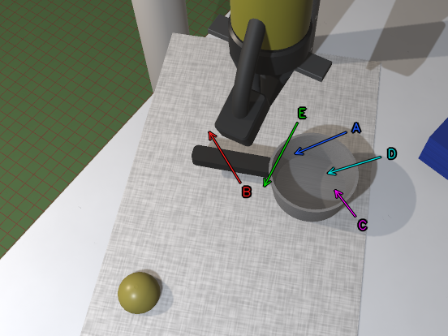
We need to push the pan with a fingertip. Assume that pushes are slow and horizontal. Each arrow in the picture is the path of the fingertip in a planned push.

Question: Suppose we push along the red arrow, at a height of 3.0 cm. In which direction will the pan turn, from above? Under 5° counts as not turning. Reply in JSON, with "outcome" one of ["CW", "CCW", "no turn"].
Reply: {"outcome": "CW"}

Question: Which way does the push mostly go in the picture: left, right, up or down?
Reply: up
